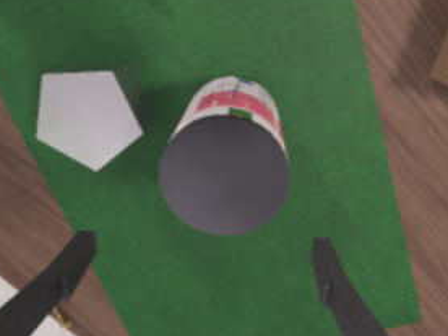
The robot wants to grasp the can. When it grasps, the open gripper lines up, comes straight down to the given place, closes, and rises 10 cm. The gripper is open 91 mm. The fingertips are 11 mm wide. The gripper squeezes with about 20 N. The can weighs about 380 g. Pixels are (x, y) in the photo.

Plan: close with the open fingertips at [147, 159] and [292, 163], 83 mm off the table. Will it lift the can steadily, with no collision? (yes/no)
yes
